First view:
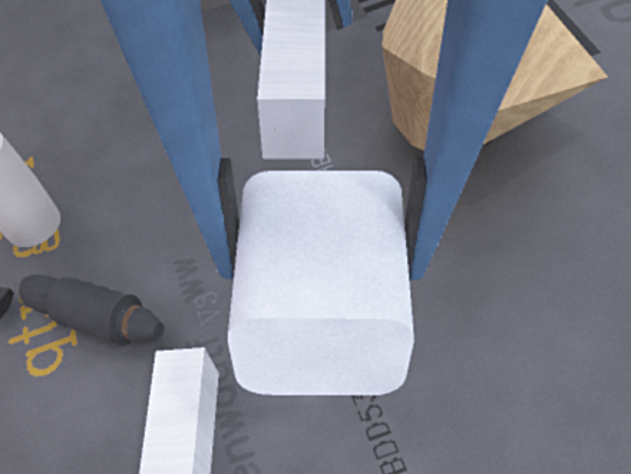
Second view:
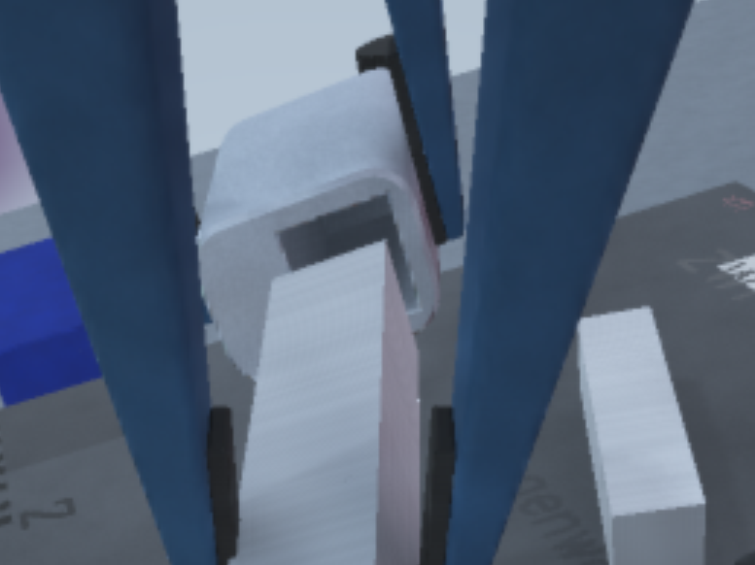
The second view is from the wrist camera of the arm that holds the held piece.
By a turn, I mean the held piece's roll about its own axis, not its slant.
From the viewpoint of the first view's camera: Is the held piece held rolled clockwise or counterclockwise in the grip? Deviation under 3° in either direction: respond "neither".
Clockwise
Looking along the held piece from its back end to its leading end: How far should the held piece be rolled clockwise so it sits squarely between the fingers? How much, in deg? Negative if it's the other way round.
+19
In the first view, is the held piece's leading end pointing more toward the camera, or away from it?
Toward
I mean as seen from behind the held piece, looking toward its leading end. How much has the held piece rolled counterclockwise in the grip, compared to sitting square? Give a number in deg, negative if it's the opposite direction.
+19
